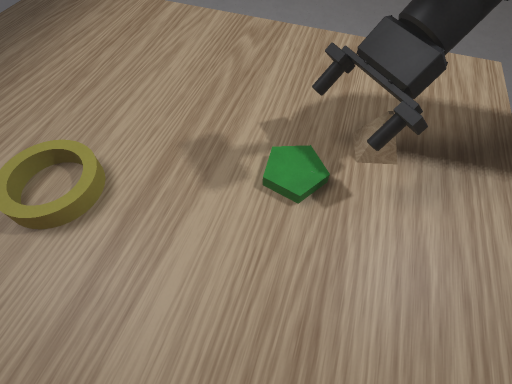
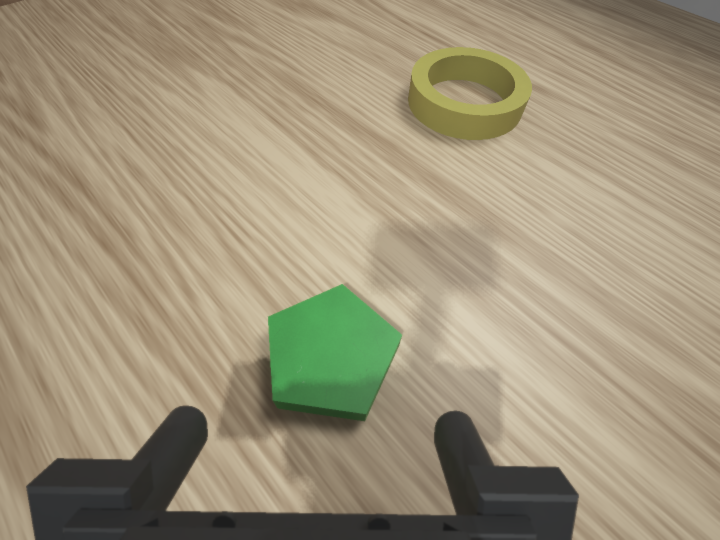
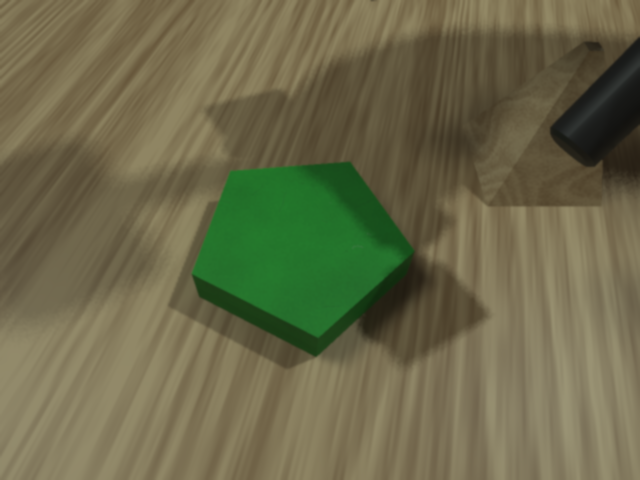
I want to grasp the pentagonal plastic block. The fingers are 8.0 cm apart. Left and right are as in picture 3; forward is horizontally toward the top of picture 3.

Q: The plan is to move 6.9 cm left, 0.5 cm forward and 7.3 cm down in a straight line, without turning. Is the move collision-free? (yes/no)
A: no
